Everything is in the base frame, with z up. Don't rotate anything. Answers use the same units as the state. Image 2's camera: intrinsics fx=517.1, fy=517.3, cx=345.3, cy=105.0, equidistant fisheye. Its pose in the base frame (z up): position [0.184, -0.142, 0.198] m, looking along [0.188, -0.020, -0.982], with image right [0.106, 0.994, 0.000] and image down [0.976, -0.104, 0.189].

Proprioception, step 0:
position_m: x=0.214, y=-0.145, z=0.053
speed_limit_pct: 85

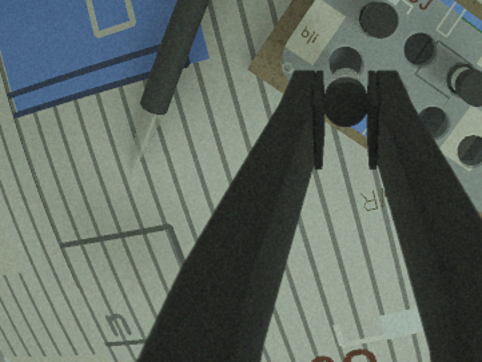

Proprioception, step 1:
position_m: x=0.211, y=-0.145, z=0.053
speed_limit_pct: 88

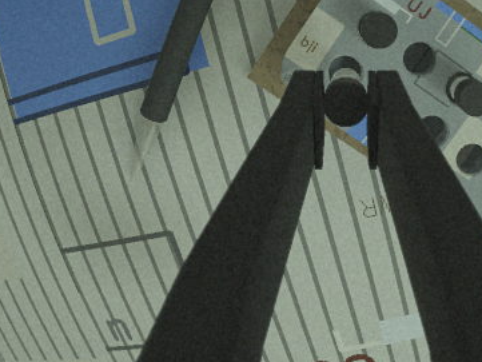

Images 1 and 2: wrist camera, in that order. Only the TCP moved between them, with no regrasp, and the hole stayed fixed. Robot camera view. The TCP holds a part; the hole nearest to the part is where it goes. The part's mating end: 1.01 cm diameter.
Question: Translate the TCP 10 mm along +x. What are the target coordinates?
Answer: x=0.221, y=-0.145, z=0.053
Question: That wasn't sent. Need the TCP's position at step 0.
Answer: x=0.214, y=-0.145, z=0.053
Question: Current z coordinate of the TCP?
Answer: 0.053 m
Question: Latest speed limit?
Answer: 88%
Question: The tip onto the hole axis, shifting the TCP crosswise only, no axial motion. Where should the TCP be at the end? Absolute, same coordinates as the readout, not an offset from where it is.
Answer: x=0.210, y=-0.145, z=0.053
